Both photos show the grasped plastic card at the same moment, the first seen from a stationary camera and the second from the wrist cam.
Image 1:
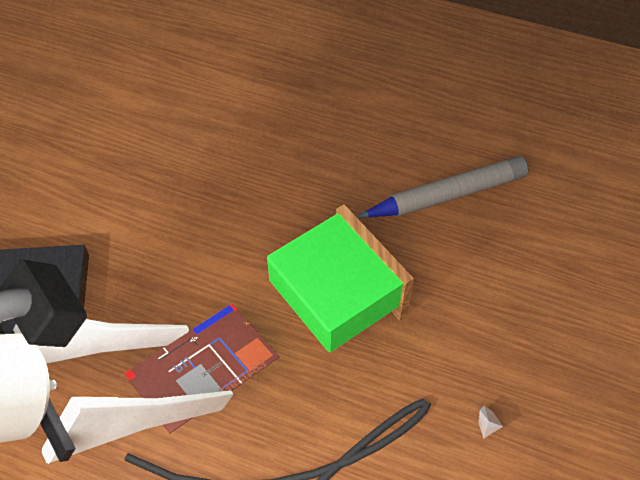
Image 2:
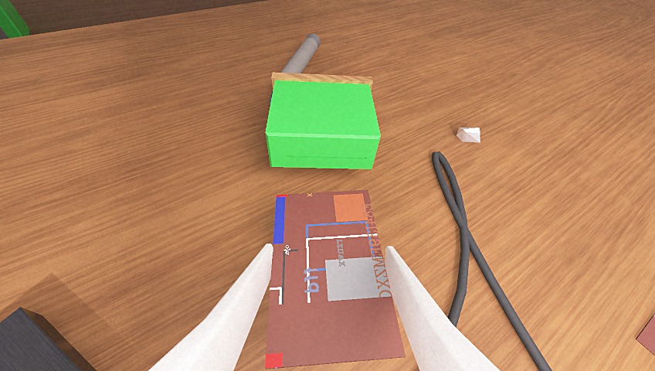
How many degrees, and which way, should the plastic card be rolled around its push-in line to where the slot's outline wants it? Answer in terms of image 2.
3° clockwise.
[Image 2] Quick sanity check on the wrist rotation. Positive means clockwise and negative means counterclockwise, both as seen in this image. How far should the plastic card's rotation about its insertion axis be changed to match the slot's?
3°
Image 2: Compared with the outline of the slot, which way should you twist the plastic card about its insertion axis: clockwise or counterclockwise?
Twist it clockwise.
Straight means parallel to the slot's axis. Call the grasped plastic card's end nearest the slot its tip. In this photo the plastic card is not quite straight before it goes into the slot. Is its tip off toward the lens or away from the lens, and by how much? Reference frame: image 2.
Away from the lens, 2°
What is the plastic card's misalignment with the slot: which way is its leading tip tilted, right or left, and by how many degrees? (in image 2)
Left, 3 degrees
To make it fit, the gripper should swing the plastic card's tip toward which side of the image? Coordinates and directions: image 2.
Right
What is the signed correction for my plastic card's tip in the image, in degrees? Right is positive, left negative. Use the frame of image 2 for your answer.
3°
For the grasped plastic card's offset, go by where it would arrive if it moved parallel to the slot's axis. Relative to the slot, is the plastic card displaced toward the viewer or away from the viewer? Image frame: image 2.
Toward the viewer
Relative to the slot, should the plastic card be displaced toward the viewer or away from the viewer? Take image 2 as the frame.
Away from the viewer
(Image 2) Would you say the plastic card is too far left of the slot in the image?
Yes
